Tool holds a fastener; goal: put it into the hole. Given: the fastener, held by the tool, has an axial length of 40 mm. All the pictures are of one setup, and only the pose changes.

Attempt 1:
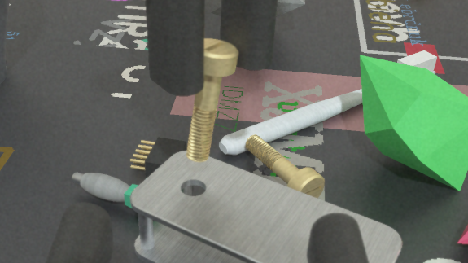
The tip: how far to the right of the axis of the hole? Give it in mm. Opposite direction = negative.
1.4
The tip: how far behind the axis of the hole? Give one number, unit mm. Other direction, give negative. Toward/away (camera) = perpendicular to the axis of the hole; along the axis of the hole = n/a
4.4
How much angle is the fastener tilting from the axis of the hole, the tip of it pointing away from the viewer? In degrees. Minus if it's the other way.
-6
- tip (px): (197, 156)
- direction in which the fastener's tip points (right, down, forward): [-0.16, 0.85, 0.51]

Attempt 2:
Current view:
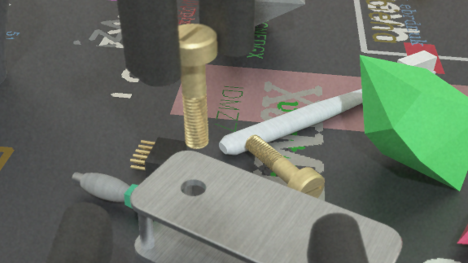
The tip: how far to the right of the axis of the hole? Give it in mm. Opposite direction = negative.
1.4
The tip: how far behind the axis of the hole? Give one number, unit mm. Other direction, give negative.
4.9
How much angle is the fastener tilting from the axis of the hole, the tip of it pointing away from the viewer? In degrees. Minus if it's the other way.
1
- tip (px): (197, 142)
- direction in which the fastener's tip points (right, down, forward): [0.02, 0.78, 0.62]

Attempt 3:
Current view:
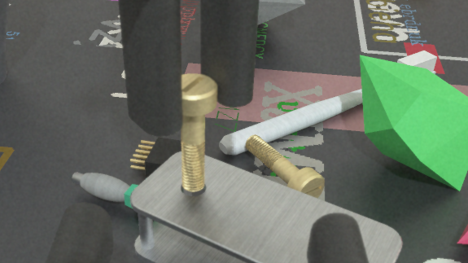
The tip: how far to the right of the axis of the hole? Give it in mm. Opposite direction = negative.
0.0
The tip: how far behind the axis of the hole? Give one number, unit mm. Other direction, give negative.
0.0
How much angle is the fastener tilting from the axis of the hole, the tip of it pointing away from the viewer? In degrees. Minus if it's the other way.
0
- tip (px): (193, 184)
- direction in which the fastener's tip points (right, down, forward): [-0.02, 0.79, 0.61]

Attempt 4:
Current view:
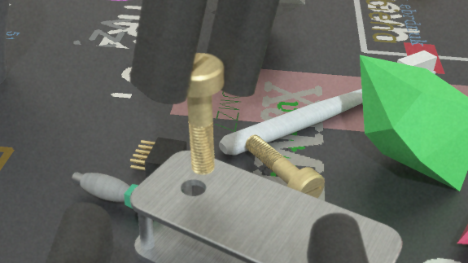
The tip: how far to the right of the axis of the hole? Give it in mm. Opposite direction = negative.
3.4
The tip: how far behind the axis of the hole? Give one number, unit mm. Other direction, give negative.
-0.3
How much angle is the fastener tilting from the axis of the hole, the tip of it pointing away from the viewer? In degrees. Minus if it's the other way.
2
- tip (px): (203, 167)
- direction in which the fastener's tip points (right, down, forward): [0.02, 0.77, 0.63]

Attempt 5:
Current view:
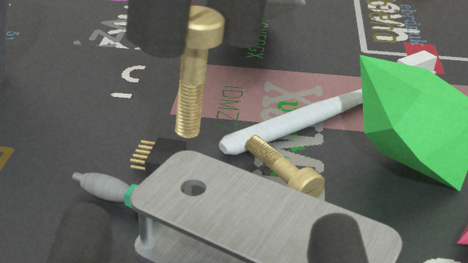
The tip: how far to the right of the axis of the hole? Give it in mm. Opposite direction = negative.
-1.9
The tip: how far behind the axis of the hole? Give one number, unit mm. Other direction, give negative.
0.4
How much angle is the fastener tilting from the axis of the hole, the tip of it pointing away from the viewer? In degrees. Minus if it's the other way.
0
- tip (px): (187, 131)
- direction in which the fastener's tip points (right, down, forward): [-0.12, 0.79, 0.60]

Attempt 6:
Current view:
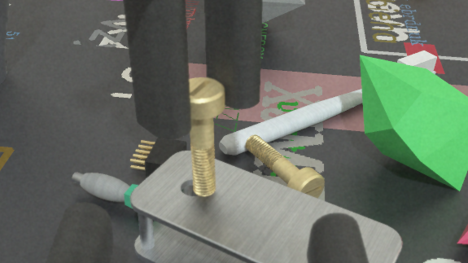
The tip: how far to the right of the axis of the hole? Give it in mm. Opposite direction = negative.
3.9
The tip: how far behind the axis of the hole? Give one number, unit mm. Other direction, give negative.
-1.4
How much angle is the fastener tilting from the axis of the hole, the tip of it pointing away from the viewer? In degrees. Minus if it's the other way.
-1
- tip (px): (204, 189)
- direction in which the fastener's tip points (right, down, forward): [0.02, 0.81, 0.59]
